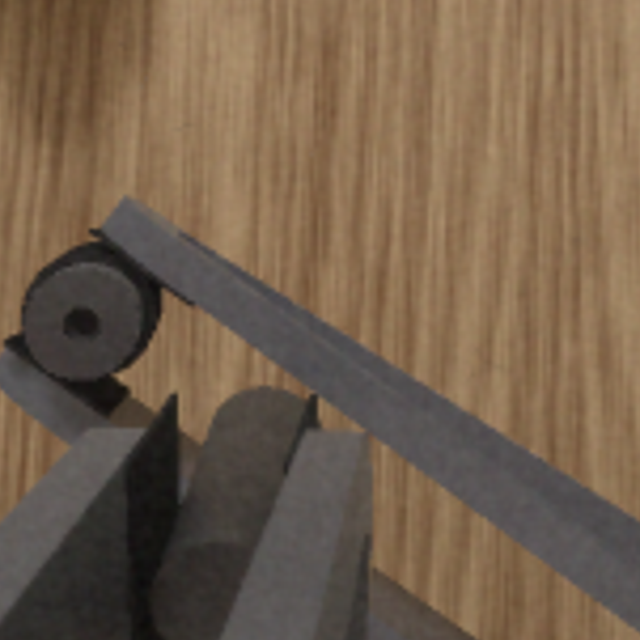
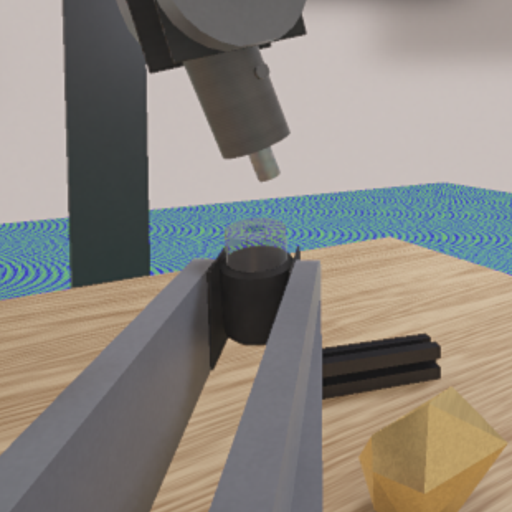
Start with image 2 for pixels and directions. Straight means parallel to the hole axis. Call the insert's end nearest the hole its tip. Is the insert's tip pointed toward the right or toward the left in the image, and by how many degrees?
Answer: Toward the right, 18.2°
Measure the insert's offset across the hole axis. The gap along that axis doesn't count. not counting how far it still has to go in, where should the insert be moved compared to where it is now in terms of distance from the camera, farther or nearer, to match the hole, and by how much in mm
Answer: farther, 22.9 mm
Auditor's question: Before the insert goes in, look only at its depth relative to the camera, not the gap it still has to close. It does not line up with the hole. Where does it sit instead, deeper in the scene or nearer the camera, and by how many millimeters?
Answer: Nearer the camera, 22.9 mm
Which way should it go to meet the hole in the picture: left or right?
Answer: Left
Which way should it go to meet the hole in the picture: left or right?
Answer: Left
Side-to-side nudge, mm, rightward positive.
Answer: -3.2 mm
